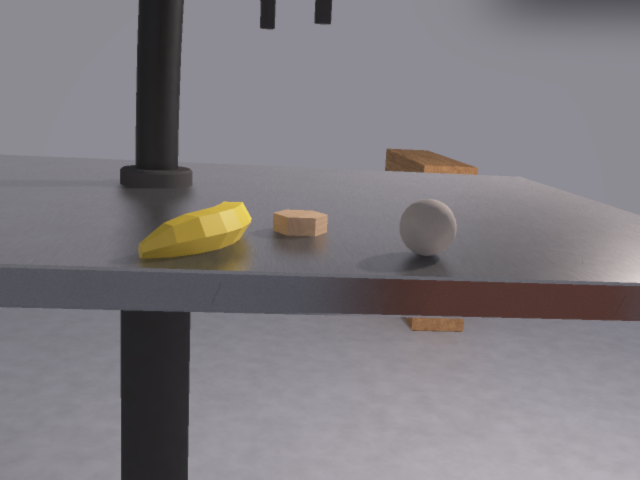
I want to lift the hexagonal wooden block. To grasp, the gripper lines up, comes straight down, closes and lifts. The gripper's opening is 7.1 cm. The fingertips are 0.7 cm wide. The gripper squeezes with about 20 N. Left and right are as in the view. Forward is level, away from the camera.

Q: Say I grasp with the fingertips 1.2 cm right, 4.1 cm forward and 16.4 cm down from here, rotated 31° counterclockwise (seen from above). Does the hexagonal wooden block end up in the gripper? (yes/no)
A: yes
